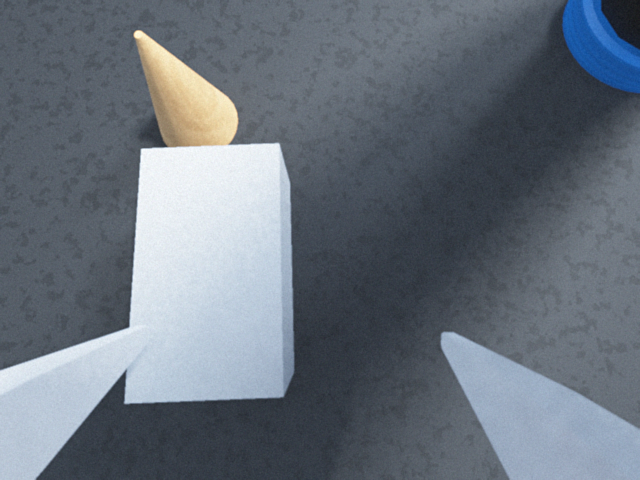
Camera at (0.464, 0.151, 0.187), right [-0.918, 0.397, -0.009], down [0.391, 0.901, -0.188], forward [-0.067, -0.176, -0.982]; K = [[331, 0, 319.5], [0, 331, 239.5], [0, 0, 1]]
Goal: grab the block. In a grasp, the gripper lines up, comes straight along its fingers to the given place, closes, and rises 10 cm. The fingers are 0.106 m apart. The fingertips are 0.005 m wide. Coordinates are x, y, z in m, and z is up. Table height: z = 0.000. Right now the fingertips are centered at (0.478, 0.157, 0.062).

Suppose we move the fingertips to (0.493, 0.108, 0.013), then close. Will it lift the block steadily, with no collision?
Yes.
